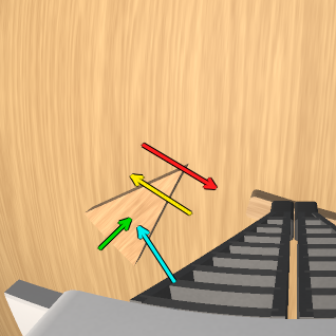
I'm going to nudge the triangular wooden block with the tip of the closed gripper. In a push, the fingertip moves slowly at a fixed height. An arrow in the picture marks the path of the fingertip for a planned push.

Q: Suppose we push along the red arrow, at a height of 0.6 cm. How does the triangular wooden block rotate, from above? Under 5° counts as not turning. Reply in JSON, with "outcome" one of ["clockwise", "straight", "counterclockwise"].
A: {"outcome": "clockwise"}
